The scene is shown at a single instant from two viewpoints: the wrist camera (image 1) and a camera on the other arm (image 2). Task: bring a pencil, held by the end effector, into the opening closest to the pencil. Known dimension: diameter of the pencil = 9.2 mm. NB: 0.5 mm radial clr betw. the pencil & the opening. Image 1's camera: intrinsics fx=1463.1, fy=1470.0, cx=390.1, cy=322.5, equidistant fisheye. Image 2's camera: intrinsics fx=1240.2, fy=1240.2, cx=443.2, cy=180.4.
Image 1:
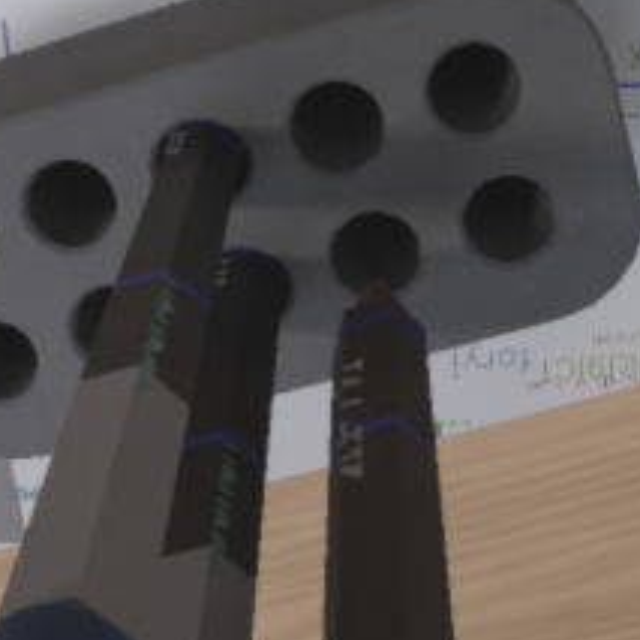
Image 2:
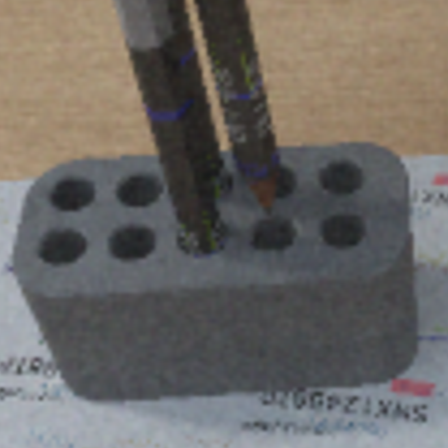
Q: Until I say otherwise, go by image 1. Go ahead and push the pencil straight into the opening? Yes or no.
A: Yes. It's lined up and straight, so push it straight in.
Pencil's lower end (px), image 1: (377, 279)
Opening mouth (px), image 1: (375, 257)
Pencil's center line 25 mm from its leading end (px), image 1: (380, 386)
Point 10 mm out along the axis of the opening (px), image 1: (378, 292)
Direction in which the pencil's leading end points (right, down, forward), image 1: [-0.02, -0.41, 0.91]
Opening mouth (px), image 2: (273, 232)
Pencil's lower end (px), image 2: (269, 213)
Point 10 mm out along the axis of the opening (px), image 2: (267, 202)
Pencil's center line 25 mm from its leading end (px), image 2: (251, 134)
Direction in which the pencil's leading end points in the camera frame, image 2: [0.04, 0.65, 0.76]
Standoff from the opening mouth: 6.4 mm
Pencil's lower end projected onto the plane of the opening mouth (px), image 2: (273, 232)
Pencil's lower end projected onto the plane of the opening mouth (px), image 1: (375, 257)
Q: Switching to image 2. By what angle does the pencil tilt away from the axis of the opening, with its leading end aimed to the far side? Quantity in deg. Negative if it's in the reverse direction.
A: 0
